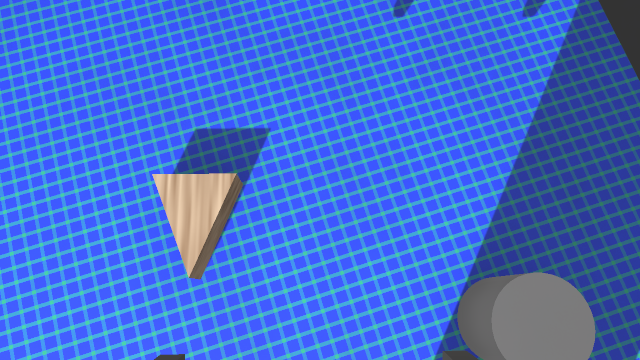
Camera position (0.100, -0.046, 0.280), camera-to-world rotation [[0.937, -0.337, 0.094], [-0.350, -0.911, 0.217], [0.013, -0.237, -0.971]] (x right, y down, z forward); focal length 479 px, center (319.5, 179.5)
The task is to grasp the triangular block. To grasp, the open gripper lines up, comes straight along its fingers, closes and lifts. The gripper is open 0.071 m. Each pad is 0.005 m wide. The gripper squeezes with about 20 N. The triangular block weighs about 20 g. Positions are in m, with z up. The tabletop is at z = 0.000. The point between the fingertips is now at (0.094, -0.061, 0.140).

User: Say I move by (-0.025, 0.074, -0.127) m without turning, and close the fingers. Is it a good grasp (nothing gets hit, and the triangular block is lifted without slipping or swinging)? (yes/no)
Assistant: yes

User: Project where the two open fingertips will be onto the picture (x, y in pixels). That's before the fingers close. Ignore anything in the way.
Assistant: (163, 217) and (290, 216)

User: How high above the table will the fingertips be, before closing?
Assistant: 0.013 m

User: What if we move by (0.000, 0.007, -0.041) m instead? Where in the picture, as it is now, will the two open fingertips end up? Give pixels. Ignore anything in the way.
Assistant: (208, 326) and (404, 323)

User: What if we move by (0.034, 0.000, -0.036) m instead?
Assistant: (303, 311) and (503, 309)

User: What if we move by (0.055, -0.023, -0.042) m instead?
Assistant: (381, 352) and (577, 350)

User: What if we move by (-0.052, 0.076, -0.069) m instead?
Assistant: (62, 213) and (224, 211)
